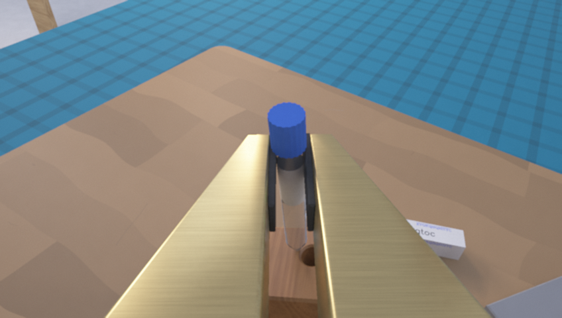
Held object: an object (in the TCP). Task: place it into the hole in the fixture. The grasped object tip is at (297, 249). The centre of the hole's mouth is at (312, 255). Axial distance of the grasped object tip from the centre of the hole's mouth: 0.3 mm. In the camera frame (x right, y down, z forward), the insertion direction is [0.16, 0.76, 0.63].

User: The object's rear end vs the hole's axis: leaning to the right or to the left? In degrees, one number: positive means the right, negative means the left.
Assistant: 4
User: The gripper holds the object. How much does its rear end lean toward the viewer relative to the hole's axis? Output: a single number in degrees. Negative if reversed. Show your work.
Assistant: Leading end at (297, 249)
50 mm back along its center line: (290, 167)
If it were straight, that would be at (275, 154)
The difference has a component of 13.8 px toward the viewer
At about 2.0 px/mm, that's 13.8 / 2.0 = 6.9 mm
Its rear end leans asin(6.9 / 50) = 8° that way, so its leading end points away from the viewer
Final answer: 8
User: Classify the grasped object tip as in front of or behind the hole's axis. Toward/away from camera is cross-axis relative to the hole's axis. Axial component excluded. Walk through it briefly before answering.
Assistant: Leading end at (297, 249), hole at (312, 255)
Gap along the axis ≈ 0.3 mm
Pushed straight in, it lands at (297, 249)
Its miss has a component of 8.7 px away from the viewer
Scale that way ≈ 2.05 px/mm
Offset = 8.7 / 2.05 = 4.2 mm
Final answer: behind
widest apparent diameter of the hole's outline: 23 px
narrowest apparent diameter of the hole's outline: 19 px
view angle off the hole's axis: 36°
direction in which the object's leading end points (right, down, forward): [0.06, 0.69, 0.73]
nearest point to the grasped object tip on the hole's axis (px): (312, 254)
